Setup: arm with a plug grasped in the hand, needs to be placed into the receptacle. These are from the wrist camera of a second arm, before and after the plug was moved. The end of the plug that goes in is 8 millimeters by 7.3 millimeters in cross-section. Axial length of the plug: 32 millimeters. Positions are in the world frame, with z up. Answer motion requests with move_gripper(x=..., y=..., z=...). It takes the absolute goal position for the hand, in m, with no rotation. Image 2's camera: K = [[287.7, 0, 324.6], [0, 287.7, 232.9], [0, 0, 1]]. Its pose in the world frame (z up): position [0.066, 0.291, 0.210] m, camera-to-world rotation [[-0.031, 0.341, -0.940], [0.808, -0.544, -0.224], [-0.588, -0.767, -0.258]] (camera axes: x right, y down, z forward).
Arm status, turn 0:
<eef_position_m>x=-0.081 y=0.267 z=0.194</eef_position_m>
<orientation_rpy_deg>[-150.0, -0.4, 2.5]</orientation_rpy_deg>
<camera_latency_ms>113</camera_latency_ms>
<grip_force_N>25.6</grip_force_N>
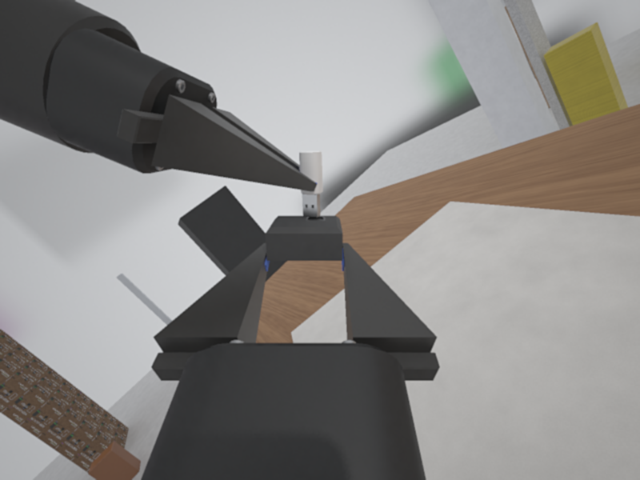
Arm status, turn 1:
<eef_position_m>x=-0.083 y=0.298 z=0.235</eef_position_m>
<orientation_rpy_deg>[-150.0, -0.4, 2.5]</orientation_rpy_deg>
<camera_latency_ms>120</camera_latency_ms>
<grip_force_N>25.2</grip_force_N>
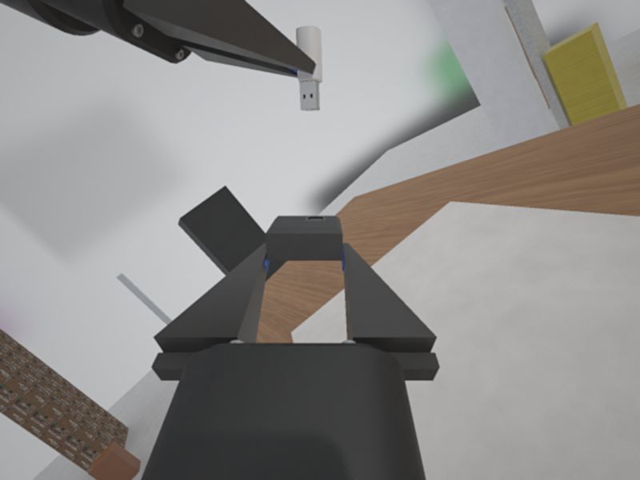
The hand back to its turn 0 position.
move_gripper(x=-0.081, y=0.267, z=0.194)
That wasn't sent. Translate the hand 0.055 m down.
move_gripper(x=-0.083, y=0.298, z=0.180)
